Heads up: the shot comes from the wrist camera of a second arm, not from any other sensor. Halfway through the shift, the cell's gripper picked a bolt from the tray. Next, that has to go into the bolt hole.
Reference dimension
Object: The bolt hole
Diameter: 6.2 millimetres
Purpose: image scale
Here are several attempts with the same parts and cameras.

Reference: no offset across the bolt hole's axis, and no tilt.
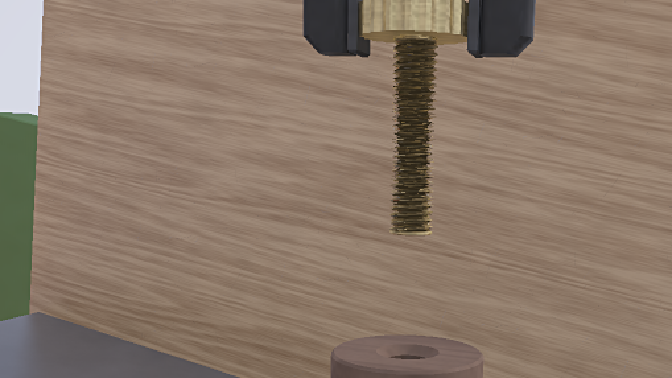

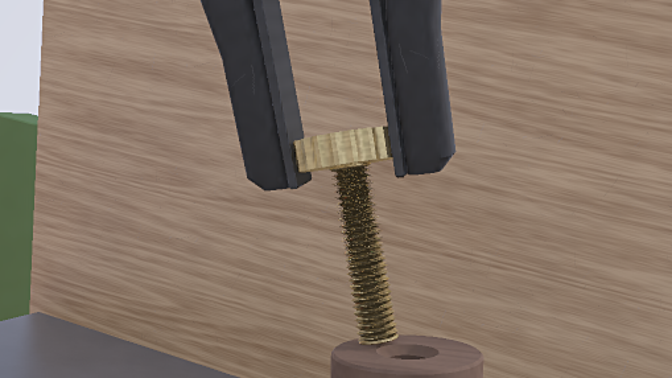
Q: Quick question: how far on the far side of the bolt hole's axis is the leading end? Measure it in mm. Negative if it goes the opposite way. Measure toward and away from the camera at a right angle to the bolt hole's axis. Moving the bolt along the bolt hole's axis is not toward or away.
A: 3.6
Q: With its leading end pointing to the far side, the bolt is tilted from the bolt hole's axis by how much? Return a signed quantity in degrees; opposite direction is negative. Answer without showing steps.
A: -3
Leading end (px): x=378, y=340
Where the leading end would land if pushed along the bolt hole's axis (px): x=378, y=344

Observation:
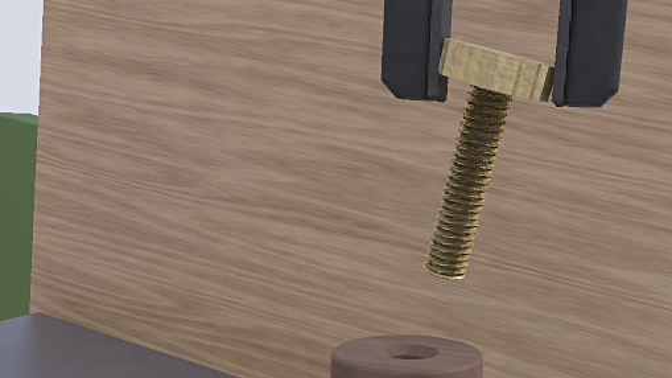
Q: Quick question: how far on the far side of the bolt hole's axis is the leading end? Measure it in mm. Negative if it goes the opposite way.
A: -0.7
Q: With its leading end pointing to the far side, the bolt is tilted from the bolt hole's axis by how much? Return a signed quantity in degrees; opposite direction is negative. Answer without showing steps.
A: 9
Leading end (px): x=443, y=272
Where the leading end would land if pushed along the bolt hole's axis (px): x=440, y=353

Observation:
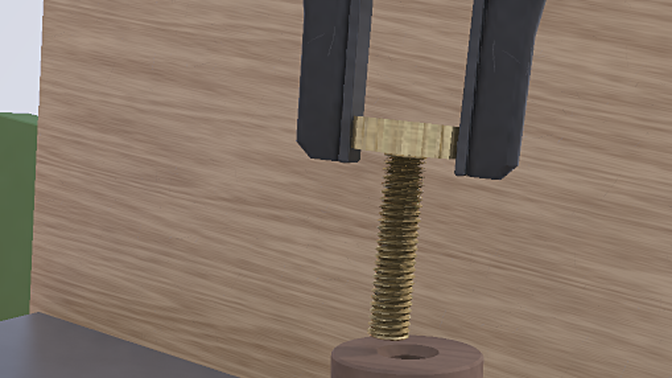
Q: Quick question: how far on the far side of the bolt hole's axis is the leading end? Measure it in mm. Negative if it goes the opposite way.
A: 0.5
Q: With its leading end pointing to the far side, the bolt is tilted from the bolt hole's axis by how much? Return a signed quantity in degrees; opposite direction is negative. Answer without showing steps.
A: 1
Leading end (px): x=388, y=335
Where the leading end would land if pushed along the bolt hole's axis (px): x=387, y=350

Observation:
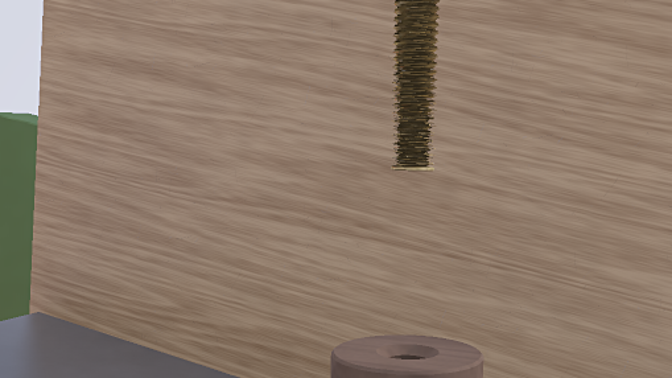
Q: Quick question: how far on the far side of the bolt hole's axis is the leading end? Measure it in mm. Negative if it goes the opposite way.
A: 0.0
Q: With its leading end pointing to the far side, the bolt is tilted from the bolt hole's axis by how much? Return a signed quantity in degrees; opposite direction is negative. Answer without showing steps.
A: 0
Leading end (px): x=412, y=170
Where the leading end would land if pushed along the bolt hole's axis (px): x=407, y=351

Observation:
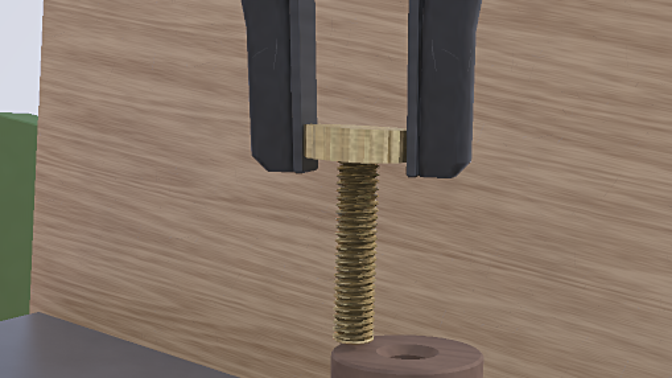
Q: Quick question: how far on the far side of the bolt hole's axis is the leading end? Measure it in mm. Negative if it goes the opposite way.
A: 1.9
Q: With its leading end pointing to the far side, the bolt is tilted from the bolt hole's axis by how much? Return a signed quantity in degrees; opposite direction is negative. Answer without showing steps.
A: 3
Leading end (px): x=353, y=339
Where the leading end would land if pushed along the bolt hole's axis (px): x=353, y=347

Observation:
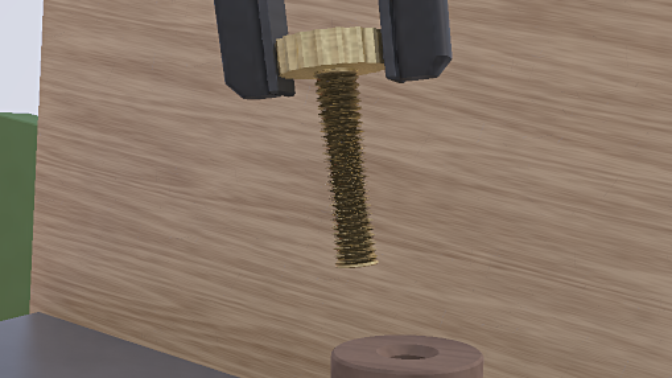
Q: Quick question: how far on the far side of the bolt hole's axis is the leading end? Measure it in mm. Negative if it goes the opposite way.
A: -1.7
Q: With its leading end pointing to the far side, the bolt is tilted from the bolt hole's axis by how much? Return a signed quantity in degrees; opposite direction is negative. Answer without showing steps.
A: -2
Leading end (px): x=357, y=265
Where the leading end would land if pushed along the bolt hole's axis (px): x=356, y=353
